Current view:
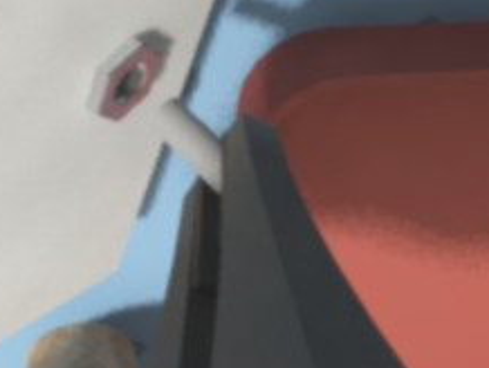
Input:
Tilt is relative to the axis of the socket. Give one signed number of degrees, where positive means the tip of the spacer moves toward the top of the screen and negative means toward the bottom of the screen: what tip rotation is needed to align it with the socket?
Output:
-7.4
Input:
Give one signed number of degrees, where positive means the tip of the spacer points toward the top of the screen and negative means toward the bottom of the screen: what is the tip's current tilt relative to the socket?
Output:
7.4
